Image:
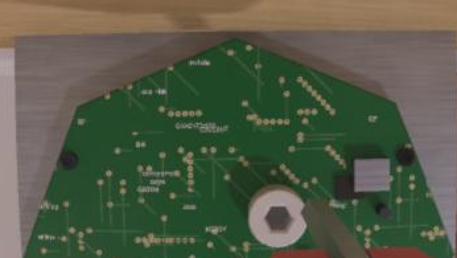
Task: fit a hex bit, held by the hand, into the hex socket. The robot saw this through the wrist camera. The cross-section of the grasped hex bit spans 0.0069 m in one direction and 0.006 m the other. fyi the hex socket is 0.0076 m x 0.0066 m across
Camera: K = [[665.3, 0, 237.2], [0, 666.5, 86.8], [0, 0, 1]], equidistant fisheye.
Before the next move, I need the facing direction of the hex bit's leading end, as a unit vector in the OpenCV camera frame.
[0.00, -0.01, 1.00]
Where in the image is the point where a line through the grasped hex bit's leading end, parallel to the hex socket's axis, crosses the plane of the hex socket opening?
(300, 185)
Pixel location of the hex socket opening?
(278, 218)
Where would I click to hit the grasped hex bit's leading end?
(316, 211)
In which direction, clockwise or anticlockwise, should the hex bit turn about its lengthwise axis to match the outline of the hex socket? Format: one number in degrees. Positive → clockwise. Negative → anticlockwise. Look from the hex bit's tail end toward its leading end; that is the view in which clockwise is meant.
-1
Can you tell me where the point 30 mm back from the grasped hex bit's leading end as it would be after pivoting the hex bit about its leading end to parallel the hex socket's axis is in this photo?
(336, 245)
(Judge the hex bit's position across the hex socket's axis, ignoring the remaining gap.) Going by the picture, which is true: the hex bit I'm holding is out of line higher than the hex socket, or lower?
higher
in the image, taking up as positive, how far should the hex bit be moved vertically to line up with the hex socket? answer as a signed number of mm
-9.1 mm
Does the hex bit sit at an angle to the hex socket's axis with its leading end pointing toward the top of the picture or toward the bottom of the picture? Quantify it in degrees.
0 degrees
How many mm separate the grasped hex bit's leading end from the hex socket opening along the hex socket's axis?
Unclear from nearly end-on: about 29 to 48 mm. A side view would settle it.
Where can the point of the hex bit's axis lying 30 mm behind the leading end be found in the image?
(336, 245)
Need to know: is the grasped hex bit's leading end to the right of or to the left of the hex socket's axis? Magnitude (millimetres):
right, 5.8 mm
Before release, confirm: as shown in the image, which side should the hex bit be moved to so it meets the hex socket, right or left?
Left
